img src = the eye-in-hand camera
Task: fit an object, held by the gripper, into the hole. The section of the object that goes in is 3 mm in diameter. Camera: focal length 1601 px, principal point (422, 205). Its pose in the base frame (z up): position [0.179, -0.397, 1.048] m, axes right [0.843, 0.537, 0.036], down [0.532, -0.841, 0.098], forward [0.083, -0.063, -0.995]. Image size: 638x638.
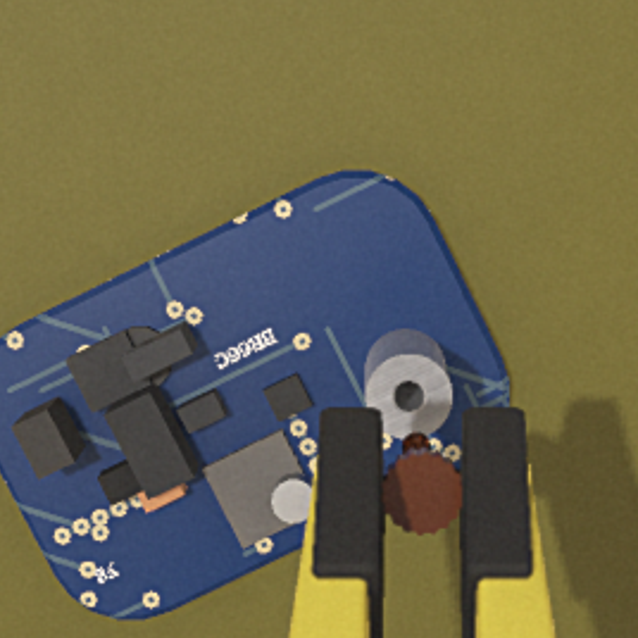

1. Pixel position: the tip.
(416, 446)
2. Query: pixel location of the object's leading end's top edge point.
(416, 431)
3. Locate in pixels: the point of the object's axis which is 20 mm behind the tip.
(421, 487)
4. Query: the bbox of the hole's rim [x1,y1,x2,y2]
[393, 381, 424, 412]
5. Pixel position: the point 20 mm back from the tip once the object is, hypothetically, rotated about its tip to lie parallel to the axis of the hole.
(423, 502)
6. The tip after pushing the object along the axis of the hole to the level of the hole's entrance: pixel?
(413, 426)
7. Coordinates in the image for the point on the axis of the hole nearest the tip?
(411, 415)
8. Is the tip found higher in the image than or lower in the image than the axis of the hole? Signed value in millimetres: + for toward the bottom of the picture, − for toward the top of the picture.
3
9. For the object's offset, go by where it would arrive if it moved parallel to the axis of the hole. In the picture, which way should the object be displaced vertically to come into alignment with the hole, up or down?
Up
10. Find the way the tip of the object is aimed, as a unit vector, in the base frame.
[0.04, -0.05, -1.00]
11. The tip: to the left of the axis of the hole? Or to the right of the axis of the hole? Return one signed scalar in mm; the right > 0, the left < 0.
0
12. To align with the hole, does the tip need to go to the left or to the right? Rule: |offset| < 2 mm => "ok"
ok
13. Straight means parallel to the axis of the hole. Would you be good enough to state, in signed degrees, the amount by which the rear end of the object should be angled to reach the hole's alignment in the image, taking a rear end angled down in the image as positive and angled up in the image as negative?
+4°
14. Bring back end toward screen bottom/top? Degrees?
Toward screen bottom, 4°
